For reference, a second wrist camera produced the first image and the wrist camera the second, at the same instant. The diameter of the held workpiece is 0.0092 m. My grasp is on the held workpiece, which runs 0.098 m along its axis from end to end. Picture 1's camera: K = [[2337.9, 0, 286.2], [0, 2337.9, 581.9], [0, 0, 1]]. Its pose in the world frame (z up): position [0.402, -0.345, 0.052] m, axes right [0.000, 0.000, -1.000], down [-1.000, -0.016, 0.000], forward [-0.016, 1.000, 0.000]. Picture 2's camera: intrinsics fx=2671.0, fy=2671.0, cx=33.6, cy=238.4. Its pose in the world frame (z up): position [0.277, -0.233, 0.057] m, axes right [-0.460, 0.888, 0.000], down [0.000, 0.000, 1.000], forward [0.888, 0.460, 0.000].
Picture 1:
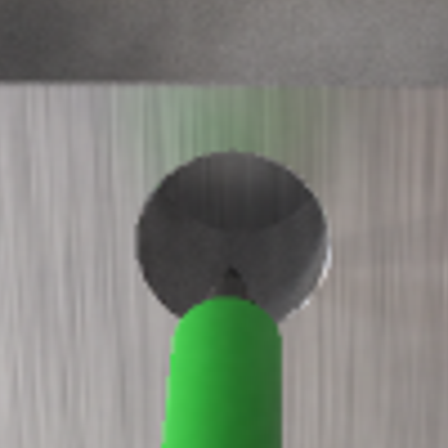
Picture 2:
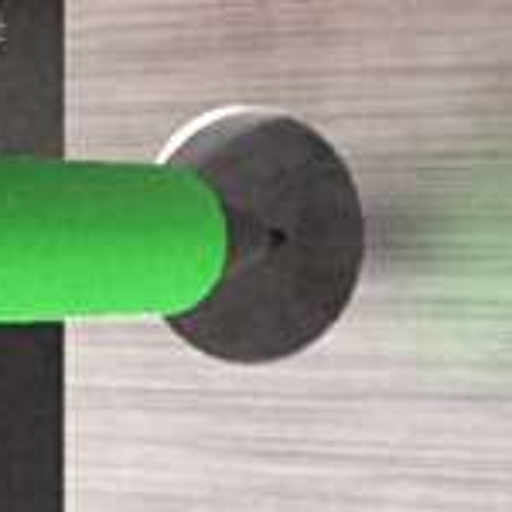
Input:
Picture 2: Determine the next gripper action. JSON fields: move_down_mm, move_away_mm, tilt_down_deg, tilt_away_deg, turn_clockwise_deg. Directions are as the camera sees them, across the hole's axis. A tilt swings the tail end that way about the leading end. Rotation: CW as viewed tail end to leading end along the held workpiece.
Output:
{"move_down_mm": -0.3, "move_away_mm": 2.6, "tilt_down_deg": 0, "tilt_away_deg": 0, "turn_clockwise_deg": 0}

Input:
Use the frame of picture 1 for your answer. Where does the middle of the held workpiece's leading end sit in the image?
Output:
(231, 272)

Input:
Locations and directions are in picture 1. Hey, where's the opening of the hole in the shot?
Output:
(233, 244)

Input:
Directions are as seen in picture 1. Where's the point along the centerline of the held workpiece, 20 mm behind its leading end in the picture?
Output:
(226, 369)

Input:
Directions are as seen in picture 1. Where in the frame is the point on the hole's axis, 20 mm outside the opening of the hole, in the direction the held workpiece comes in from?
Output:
(229, 340)

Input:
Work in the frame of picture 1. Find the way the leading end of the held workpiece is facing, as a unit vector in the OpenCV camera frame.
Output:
[0.00, -0.51, 0.86]

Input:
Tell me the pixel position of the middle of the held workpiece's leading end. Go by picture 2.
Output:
(281, 238)

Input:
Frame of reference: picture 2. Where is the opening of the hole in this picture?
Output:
(248, 235)

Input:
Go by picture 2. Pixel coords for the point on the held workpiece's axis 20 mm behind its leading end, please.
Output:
(126, 238)

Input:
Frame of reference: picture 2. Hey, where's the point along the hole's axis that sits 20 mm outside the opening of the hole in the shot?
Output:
(91, 234)

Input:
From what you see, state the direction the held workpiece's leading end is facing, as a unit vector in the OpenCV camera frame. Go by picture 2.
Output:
[0.54, 0.00, 0.84]

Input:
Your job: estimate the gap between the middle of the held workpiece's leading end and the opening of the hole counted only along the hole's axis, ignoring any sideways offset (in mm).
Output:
0

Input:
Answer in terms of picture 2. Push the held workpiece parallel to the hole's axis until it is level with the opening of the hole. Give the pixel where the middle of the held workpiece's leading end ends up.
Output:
(282, 238)

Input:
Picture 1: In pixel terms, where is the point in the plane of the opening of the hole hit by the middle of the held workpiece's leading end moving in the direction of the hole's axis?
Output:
(231, 271)

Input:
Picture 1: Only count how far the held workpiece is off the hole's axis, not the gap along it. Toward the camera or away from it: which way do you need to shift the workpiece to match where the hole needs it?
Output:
Toward

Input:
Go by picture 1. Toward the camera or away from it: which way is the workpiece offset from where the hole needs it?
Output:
Away
